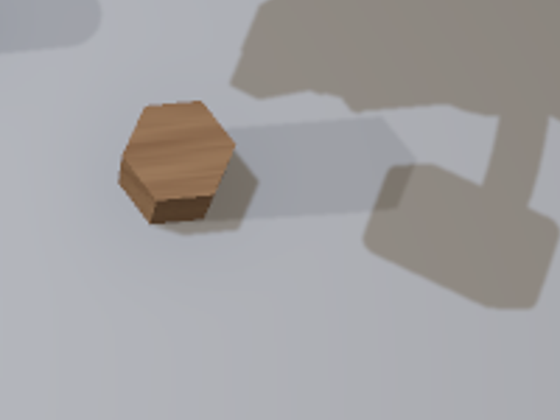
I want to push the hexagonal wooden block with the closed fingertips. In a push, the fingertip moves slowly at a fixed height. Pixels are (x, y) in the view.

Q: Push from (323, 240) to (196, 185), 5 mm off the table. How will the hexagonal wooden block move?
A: It slides along with almost no turn.

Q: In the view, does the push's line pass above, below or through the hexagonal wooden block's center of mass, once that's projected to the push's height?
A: Through it

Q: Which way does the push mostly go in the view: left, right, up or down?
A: left
